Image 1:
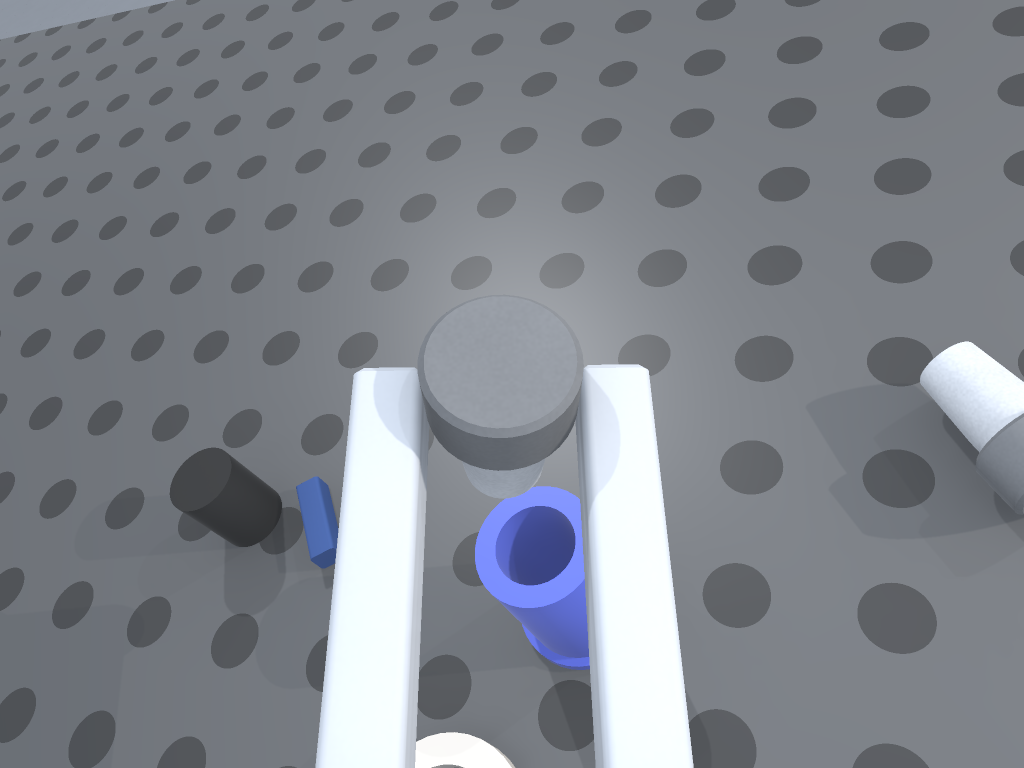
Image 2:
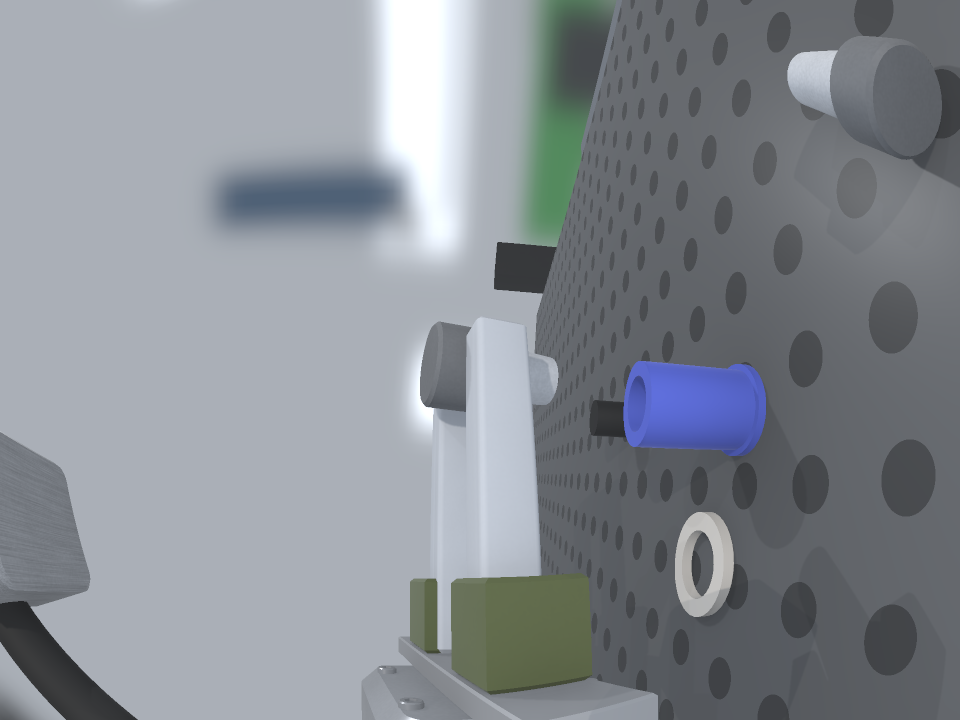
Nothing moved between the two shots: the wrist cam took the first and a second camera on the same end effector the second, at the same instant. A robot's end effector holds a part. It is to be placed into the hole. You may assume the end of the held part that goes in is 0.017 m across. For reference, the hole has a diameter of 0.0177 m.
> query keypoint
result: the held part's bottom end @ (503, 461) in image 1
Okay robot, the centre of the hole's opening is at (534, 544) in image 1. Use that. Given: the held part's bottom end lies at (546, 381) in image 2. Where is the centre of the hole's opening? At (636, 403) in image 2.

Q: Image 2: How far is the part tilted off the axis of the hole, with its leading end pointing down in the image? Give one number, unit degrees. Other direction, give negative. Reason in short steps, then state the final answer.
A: Leading end at (546, 381)
30 mm back along its center line: (450, 366)
If it were straight, that would be at (447, 372)
The difference has a component of 5.3 px up in the image
At about 3.44 px/mm, that's 5.3 / 3.44 = 1.5 mm
Its tail end leans asin(1.5 / 30) = 3° that way, so its leading end points down in the image
Final answer: 3
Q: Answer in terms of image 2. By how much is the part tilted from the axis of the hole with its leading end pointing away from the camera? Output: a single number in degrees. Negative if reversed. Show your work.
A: If it were straight, the part would be seen about 83° from end-on
It's seen about 64° from end-on
Its tail end leans 83 - 64 = 19° towards the camera, so its leading end points away from the camera
Final answer: 19
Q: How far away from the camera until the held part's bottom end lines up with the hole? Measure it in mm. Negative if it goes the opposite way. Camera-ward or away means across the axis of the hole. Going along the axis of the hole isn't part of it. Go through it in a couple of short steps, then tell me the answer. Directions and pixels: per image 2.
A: Image 2: leading end at (546, 381), hole at (636, 403)
Image 1: leading end at (503, 461), hole at (534, 544)
Let g be the gap along the axis, d the offset away from image 2's camera, and s the offset downward in image 2
s ≈ -4.8 mm
In image 2 it looks 27.3 mm out along the axis: 0.95 g + 0.32 d + 0.01 s = 27.3
In image 1 it looks 15.1 mm out along the axis: 0.48 g + 0.77 d - 0.42 s = 15.1
Solving: g = 29.2 mm, d = -1.2 mm
Final answer: 1.2
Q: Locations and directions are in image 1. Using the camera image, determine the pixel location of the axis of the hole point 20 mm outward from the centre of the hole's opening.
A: (502, 503)
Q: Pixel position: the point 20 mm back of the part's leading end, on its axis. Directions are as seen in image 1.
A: (502, 411)
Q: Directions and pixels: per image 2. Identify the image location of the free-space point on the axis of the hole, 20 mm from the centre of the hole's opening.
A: (574, 399)
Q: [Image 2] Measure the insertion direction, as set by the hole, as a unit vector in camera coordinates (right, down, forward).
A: [1.00, 0.08, -0.04]
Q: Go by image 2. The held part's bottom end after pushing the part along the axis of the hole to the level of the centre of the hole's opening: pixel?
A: (639, 388)
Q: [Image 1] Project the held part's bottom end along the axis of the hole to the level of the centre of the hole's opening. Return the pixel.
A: (550, 526)
